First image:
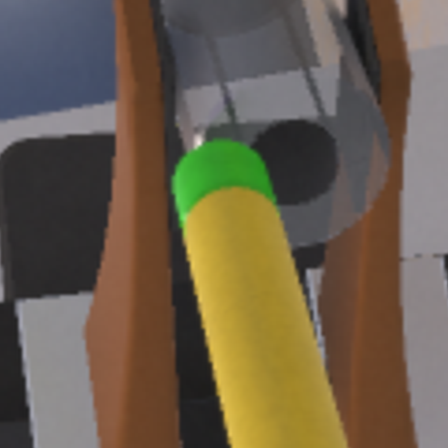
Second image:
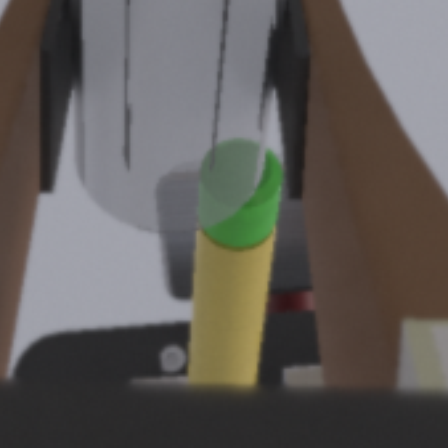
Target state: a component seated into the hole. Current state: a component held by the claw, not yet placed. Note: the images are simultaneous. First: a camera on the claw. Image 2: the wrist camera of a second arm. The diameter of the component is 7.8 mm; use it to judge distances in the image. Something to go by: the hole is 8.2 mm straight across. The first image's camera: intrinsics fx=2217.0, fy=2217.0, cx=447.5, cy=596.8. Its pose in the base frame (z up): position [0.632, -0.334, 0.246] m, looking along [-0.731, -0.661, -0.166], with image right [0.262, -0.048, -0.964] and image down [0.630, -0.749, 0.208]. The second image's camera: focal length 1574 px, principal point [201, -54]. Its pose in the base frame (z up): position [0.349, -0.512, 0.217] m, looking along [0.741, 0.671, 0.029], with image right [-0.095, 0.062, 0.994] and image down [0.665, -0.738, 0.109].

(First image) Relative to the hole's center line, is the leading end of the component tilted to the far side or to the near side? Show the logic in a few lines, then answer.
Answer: Leading end at [219, 177]
30 mm back along its center line: [270, 376]
If it were straight, that would be at [276, 385]
The difference has a component of 10.3 px to the near side
At about 11.38 px/mm, that's 10.3 / 11.38 = 0.9 mm
Its tail end leans asin(0.9 / 30) = 2° that way, so its leading end points to the far side
Final answer: Far side
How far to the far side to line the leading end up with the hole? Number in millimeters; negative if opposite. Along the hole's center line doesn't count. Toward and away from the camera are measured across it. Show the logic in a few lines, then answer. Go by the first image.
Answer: Leading end at [219, 177], hole at [292, 163]
Gap along the axis ≈ 5.4 mm
Pushed straight in, it lands at [210, 145]
Its miss has a component of 40.5 px to the near side
Scale that way ≈ 10.49 px/mm
Offset = 40.5 / 10.49 = 3.9 mm
Final answer: 3.9
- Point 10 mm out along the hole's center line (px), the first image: [312, 223]
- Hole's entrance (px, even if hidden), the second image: [169, 153]
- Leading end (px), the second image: [241, 166]
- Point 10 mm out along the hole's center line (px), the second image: [166, 214]
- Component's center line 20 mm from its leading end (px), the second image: [231, 271]
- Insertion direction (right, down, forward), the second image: [0.05, -0.67, -0.74]
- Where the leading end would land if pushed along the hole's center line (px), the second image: [245, 133]
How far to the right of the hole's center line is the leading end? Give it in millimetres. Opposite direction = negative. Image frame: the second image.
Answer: 6.7
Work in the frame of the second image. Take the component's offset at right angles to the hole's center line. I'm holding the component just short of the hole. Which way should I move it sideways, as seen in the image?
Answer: Left.
